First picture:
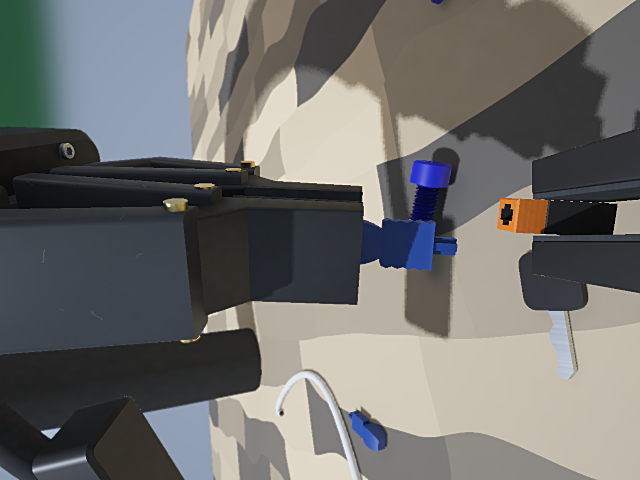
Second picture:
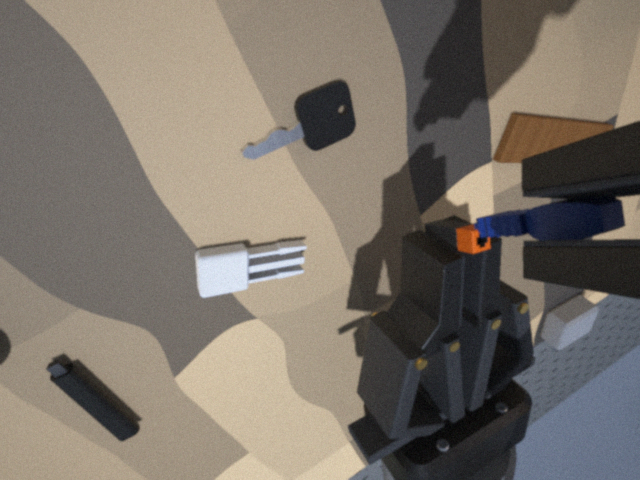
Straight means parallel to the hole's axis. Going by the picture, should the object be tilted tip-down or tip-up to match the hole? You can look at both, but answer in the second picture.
tip-up
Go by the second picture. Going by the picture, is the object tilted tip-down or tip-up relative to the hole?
tip-down
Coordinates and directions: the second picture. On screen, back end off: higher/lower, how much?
Higher, 9°
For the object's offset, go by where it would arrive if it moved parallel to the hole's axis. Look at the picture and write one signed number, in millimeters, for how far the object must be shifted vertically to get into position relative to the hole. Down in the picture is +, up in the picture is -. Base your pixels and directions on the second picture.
+5 mm
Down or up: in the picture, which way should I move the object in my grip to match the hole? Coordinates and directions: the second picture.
down
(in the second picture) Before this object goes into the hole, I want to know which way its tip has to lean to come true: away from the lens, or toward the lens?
Toward the lens
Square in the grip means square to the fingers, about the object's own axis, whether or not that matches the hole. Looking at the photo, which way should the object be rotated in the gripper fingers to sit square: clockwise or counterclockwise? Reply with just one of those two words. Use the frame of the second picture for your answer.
clockwise
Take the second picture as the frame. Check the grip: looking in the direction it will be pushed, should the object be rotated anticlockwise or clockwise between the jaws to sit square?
It should be rotated clockwise between the jaws.
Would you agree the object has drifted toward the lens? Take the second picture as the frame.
Yes
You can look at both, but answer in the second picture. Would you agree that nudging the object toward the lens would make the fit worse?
Yes
